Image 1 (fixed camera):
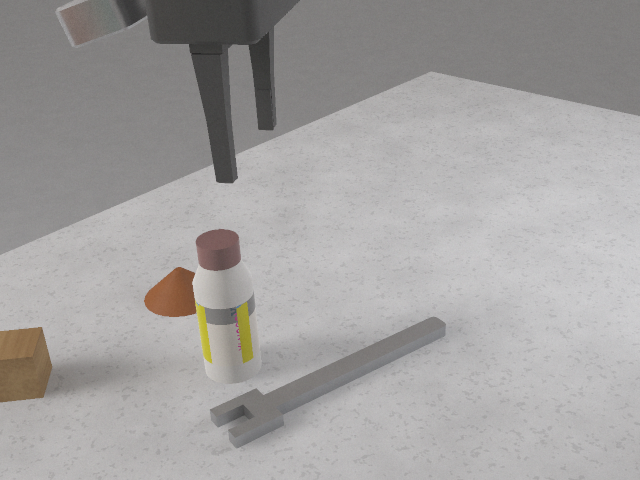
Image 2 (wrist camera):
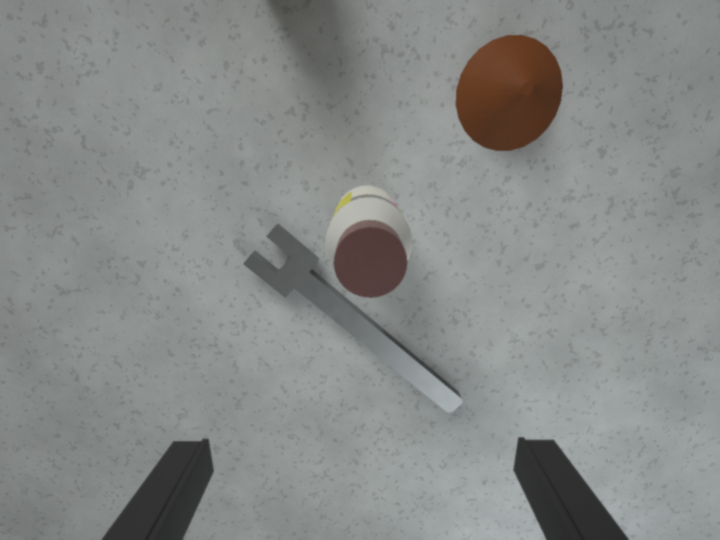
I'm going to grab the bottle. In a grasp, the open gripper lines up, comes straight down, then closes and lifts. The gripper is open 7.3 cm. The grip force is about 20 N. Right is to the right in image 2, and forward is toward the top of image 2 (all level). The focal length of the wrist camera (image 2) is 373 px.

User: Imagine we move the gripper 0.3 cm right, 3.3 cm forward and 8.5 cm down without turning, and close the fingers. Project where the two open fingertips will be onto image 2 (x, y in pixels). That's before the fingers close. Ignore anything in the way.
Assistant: (284, 241) and (453, 240)

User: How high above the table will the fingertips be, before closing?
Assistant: 8.1 cm

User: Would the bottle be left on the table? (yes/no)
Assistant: no
